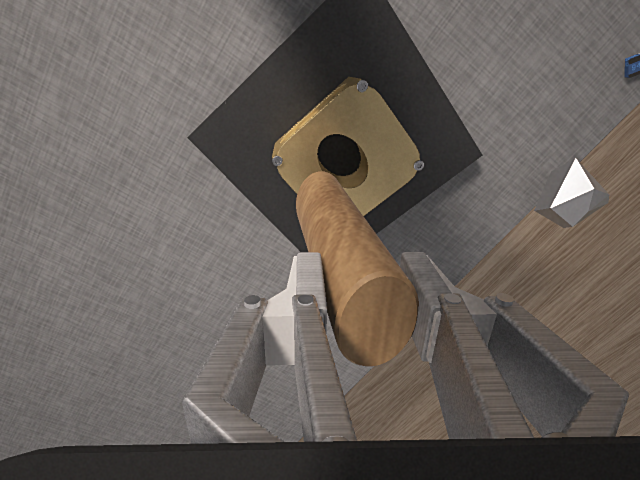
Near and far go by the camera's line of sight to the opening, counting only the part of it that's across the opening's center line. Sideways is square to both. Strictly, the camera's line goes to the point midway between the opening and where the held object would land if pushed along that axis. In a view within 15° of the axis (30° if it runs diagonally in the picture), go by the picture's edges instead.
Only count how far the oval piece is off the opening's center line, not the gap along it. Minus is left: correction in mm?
22 mm
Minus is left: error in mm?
-22 mm
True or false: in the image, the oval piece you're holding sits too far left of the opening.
True
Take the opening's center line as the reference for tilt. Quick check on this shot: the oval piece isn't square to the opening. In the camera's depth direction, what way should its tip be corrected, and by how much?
Away from the camera, 3.3°
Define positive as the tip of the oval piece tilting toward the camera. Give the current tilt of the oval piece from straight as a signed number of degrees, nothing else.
3.3
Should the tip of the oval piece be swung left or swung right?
It should be swung right.
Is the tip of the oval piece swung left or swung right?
It's swung left.
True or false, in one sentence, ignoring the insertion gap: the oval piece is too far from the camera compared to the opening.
True, it is too far from the camera.
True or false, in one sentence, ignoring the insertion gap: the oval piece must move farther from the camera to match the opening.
False, it must not move farther from the camera.
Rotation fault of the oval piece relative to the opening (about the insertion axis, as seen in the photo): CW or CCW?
CW
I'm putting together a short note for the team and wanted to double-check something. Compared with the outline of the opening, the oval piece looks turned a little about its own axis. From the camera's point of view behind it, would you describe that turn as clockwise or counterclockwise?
Clockwise
